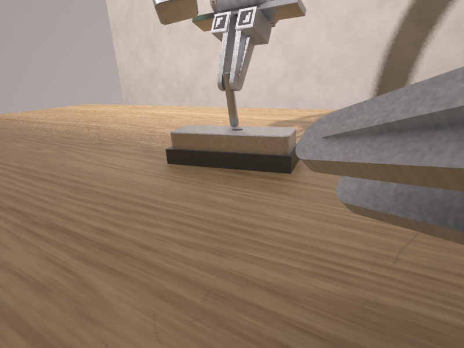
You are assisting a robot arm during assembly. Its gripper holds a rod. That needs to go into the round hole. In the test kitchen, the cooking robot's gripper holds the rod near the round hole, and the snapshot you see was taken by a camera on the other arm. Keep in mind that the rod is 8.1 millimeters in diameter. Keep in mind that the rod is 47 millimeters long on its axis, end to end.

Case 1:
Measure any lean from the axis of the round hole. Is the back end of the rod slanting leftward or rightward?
It slants leftward.
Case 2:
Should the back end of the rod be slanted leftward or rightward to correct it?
It should be slanted rightward.
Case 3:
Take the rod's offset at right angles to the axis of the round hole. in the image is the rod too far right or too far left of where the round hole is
too far left
